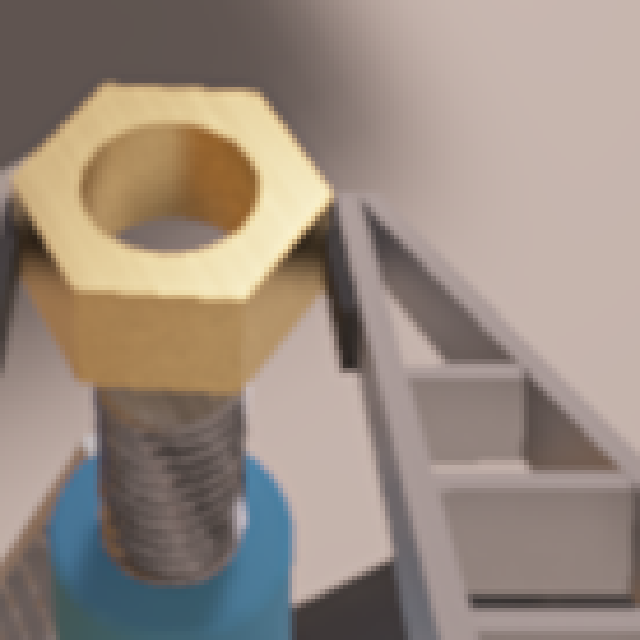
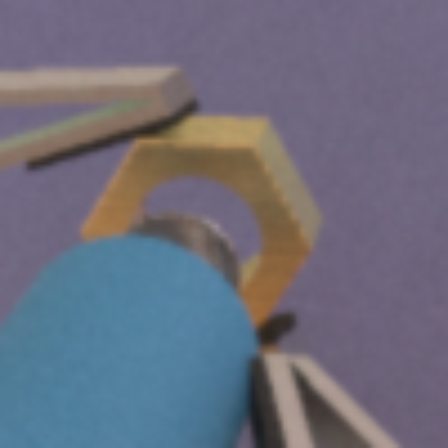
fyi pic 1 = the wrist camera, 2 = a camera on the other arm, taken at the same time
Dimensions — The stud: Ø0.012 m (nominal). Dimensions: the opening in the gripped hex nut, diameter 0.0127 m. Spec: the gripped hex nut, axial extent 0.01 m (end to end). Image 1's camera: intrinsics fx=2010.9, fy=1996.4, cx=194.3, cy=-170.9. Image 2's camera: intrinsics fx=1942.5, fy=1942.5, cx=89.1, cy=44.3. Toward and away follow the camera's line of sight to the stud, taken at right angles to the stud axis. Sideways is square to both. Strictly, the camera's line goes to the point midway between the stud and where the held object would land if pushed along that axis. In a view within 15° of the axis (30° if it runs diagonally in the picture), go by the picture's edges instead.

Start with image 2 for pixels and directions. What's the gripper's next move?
It's lined up and straight, so guide it straight on.
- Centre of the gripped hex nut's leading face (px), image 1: (170, 283)
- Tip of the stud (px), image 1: (171, 365)
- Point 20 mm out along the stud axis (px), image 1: (170, 178)
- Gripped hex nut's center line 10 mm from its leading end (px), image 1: (170, 187)
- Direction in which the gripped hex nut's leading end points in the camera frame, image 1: [0.00, 0.80, 0.59]
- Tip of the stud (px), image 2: (178, 272)
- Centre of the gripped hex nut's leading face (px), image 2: (194, 241)
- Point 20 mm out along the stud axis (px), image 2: (211, 208)
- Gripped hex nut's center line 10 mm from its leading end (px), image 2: (210, 211)
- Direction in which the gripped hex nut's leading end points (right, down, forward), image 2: [-0.20, 0.20, -0.96]
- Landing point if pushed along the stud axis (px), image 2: (178, 272)
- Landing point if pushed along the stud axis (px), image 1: (171, 365)
